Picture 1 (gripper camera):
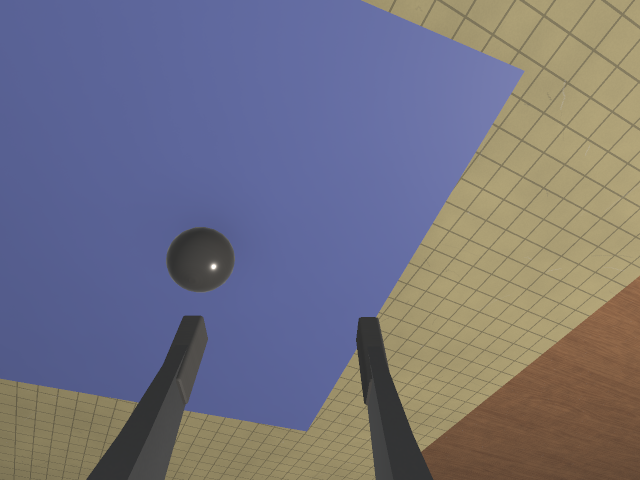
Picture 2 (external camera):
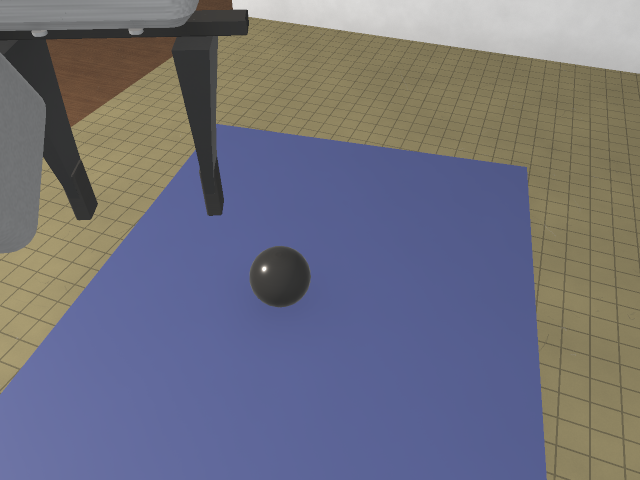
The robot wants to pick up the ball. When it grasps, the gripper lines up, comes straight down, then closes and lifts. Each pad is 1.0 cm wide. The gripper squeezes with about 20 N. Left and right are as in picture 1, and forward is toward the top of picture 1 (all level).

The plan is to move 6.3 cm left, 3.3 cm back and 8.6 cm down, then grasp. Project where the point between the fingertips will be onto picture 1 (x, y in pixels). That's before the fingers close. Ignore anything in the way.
[194, 261]

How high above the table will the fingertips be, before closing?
2.5 cm

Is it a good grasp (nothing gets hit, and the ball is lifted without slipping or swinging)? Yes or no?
Yes
